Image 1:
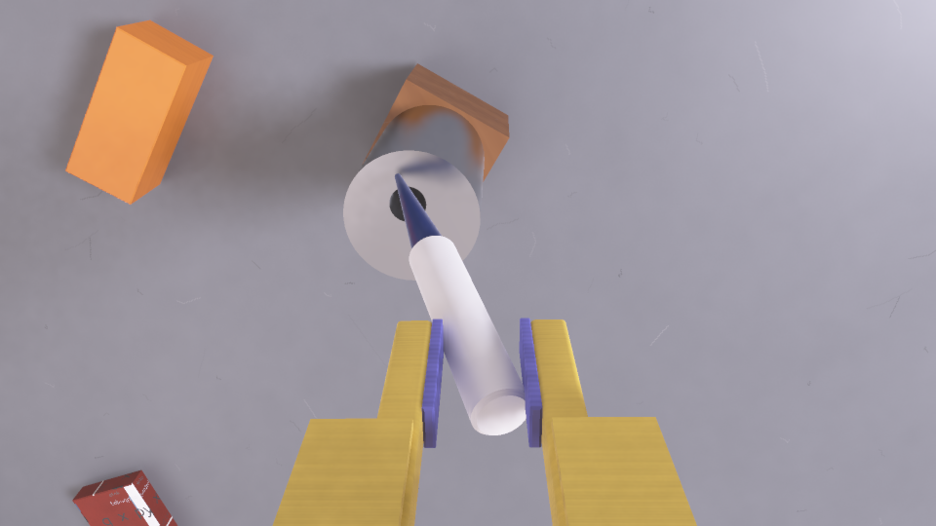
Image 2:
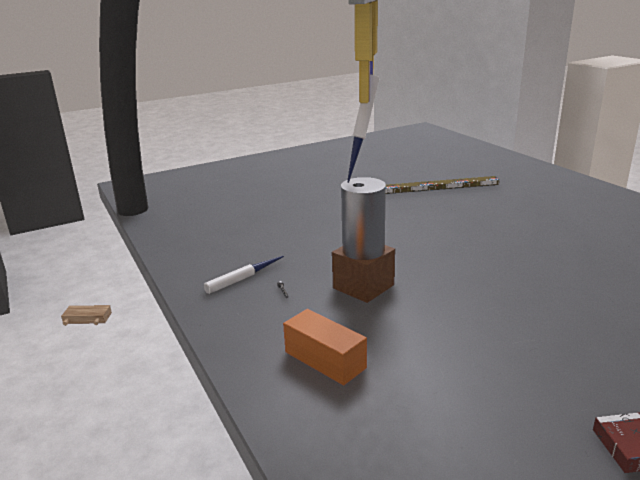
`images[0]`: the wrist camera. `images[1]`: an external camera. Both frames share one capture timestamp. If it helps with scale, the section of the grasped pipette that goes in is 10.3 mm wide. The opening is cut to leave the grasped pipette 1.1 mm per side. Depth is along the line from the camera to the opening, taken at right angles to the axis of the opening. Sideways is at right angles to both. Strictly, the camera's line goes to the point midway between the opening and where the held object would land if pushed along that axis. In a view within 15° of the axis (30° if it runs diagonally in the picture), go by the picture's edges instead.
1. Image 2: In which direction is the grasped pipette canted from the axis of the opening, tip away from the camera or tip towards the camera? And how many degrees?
towards, 16°
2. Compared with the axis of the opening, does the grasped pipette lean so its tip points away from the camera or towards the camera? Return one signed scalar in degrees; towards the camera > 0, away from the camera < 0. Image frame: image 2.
16
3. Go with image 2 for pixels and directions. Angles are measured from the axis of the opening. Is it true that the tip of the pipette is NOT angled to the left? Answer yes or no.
no
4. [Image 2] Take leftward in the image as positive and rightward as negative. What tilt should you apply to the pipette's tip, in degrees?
-14°
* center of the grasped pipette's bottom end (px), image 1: (397,176)
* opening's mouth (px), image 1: (407,204)
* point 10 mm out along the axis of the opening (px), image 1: (404,214)
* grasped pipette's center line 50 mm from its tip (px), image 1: (434,259)
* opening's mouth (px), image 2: (358,185)
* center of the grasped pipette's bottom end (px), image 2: (348,182)
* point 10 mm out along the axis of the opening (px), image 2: (358,175)
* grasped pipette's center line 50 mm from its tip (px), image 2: (359,135)
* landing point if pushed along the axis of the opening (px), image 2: (348,185)
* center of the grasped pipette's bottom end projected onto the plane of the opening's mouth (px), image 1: (398,173)
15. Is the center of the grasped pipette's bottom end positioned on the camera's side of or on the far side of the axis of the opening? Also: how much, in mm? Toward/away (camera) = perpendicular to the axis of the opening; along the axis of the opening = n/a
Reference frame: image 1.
camera's side, 9 mm
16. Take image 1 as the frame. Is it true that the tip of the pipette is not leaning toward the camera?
No
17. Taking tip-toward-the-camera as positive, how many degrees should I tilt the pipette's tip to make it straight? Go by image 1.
-4 degrees
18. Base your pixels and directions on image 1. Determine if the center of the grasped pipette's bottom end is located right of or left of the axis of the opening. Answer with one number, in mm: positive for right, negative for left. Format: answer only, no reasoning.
-6
